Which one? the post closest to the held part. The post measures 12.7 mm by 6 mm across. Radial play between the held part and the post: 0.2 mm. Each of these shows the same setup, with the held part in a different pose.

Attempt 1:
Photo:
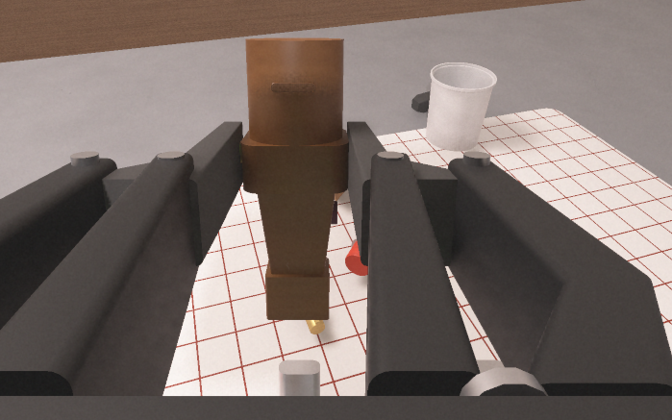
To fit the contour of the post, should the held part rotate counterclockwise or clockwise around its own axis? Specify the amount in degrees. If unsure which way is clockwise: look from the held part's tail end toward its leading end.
0°
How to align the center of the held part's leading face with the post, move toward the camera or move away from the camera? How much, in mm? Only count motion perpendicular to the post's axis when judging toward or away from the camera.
0.0 mm
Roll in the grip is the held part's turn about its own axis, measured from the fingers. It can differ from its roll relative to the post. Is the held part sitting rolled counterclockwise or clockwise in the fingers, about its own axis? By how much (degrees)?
0°
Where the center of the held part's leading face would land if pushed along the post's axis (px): [299, 366]

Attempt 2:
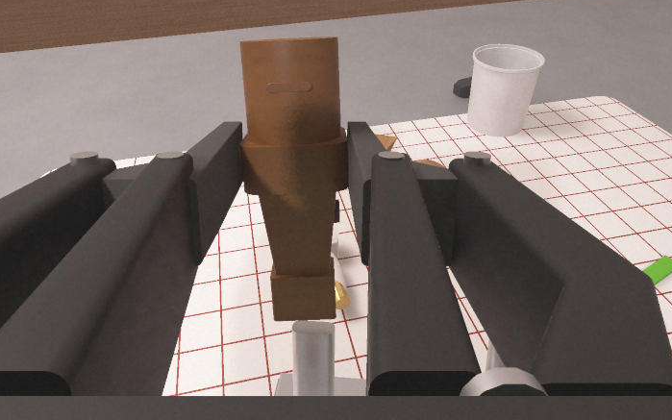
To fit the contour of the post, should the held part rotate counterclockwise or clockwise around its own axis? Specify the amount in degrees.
Clockwise, 6°
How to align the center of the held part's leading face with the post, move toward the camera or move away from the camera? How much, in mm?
Toward, 0.4 mm
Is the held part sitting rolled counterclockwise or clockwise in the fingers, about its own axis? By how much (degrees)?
0°
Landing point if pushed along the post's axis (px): [305, 326]

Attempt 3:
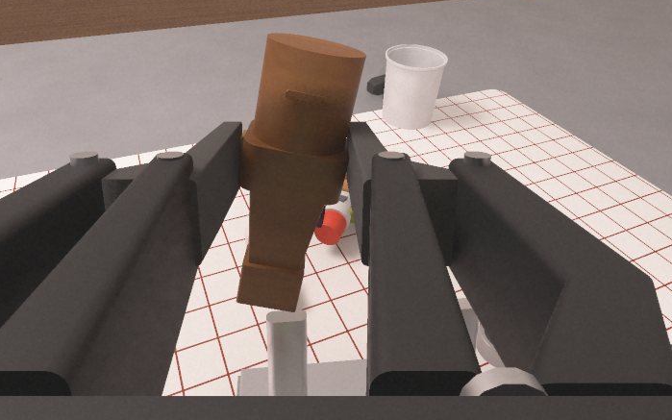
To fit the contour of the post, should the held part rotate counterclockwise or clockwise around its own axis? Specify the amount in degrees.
Counterclockwise, 7°
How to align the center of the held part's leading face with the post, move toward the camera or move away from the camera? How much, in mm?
Away, 1.3 mm
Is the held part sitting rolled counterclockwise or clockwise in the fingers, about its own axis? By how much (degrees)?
Clockwise, 1°
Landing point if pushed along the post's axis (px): [268, 319]

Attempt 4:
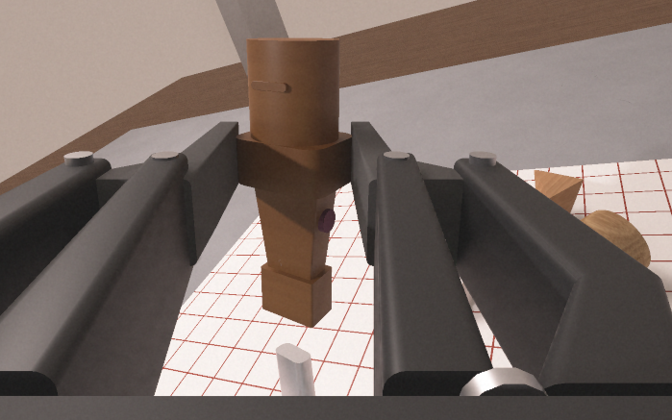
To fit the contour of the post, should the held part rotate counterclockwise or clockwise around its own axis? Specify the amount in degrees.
Clockwise, 13°
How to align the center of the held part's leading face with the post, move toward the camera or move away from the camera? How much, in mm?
Away, 4.9 mm
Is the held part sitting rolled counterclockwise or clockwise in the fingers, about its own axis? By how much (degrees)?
Clockwise, 32°
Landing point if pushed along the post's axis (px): [303, 360]

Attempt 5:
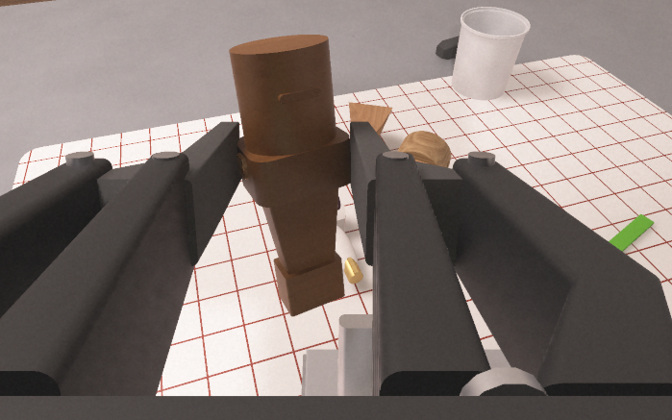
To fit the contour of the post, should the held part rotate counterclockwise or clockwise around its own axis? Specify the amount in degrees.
Clockwise, 25°
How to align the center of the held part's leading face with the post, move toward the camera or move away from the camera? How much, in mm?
0.0 mm
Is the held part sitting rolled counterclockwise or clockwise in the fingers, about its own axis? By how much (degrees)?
Counterclockwise, 25°
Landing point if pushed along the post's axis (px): [312, 319]

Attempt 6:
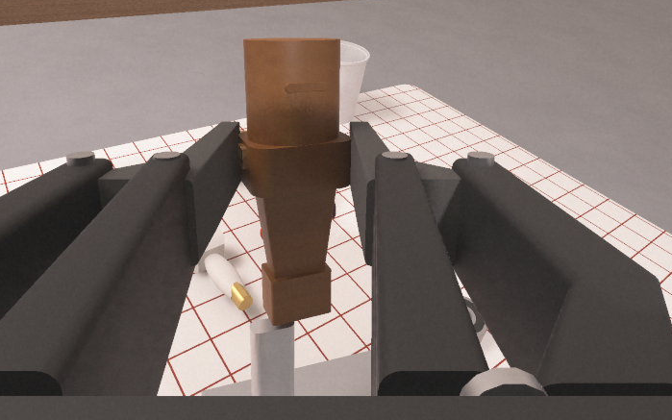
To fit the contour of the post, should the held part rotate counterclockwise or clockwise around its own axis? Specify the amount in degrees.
Clockwise, 2°
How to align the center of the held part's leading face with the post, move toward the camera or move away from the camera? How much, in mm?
Toward, 3.9 mm
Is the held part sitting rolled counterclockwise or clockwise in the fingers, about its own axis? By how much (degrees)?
Counterclockwise, 22°
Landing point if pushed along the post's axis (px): [296, 314]

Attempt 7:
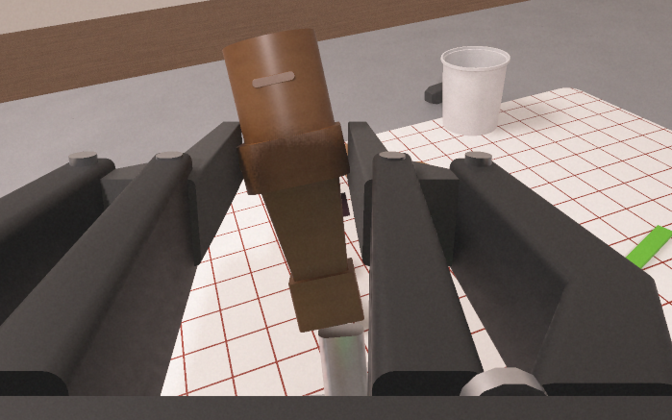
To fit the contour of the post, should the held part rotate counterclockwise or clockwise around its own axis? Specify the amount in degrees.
0°
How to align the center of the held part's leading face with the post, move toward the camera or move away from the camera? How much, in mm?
Toward, 0.7 mm
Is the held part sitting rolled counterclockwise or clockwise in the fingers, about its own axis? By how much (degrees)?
Clockwise, 1°
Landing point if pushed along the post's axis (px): [333, 329]
